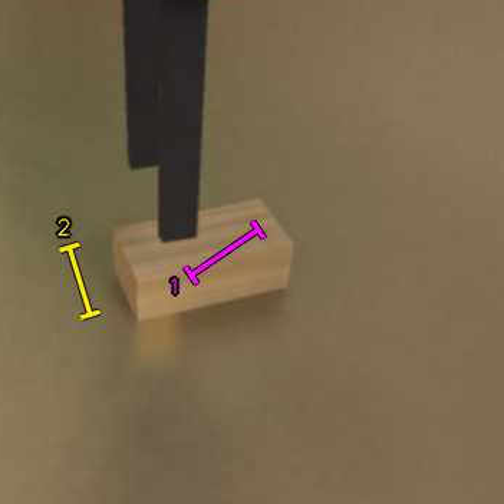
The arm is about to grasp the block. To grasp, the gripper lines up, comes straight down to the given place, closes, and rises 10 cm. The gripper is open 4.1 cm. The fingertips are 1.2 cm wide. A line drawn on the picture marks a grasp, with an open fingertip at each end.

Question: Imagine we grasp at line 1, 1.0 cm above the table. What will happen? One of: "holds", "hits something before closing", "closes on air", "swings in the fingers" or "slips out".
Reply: hits something before closing
